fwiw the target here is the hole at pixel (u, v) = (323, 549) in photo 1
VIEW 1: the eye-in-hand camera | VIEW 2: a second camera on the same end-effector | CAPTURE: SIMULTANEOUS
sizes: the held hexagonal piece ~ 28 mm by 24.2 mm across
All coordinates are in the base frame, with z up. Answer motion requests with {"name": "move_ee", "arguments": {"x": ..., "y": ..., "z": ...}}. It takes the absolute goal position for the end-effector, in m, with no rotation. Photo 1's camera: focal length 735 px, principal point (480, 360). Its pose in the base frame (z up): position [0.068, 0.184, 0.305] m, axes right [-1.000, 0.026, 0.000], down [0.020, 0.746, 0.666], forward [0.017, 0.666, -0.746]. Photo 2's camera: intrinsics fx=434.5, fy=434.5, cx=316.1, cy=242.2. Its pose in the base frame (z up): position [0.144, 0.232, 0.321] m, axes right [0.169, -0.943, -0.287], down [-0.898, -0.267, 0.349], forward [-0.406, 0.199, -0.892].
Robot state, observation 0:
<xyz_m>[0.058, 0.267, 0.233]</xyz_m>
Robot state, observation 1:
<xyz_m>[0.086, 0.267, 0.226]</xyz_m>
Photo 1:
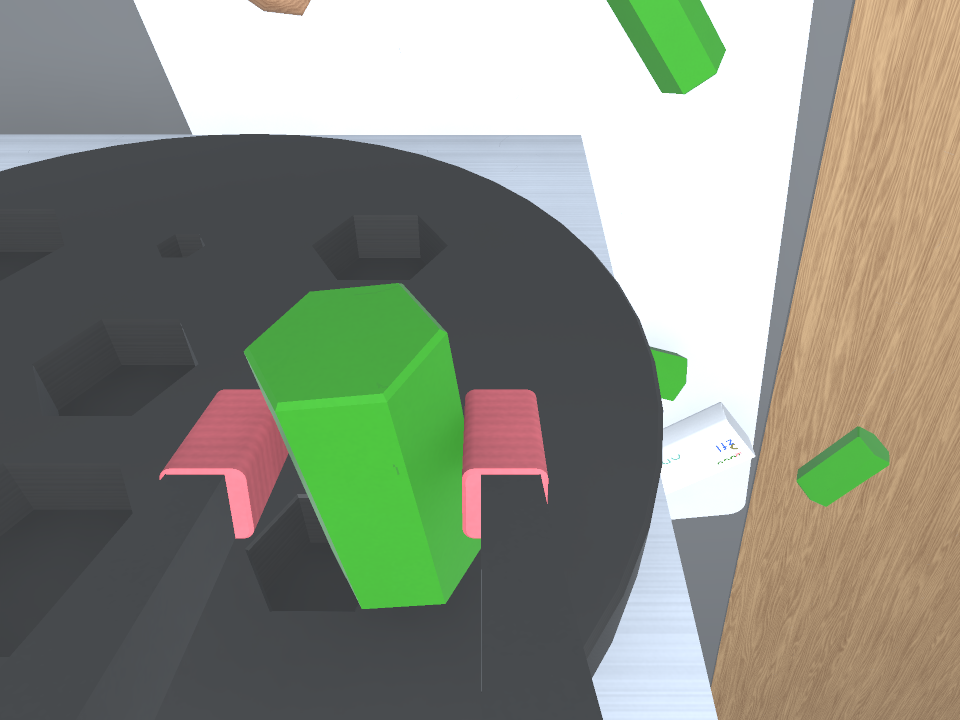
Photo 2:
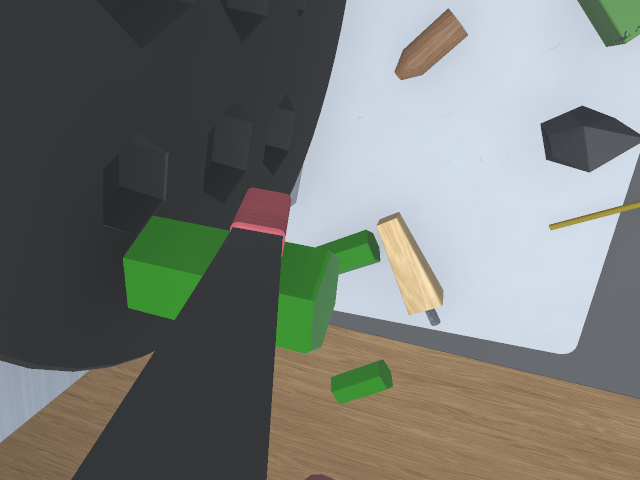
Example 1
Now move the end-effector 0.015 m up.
{"name": "move_ee", "arguments": {"x": 0.086, "y": 0.267, "z": 0.241}}
